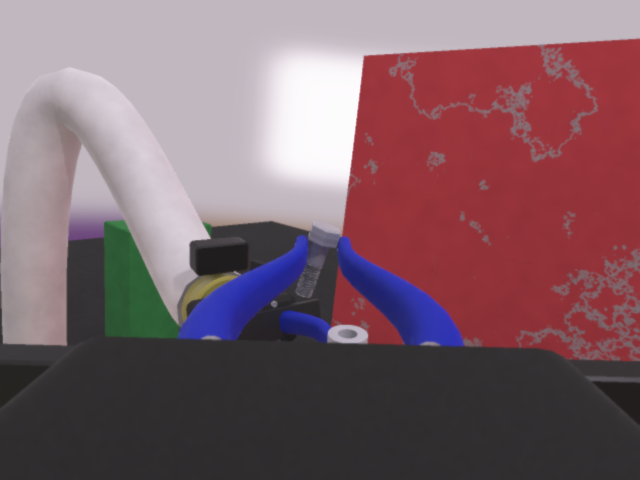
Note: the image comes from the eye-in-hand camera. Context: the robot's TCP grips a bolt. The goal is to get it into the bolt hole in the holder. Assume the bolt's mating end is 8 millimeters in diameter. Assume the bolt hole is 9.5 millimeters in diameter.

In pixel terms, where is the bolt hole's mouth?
[347, 333]

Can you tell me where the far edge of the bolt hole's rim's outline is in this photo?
[347, 329]

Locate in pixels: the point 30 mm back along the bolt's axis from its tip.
[324, 233]

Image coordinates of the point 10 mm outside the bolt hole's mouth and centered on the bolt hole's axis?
[348, 314]

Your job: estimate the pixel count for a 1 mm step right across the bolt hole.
2.1

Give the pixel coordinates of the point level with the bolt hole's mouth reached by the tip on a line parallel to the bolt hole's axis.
[302, 337]

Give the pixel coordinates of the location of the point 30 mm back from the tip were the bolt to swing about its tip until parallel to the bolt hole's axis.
[304, 229]

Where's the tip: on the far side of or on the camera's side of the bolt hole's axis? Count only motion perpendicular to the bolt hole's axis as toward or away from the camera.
Camera's side

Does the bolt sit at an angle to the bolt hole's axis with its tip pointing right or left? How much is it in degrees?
Left, 18 degrees

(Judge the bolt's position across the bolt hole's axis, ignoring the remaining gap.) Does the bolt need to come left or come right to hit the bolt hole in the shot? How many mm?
Right, 21.2 mm

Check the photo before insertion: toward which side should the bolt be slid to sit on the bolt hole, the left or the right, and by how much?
The right, 21.2 mm

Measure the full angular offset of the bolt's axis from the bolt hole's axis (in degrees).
18 degrees
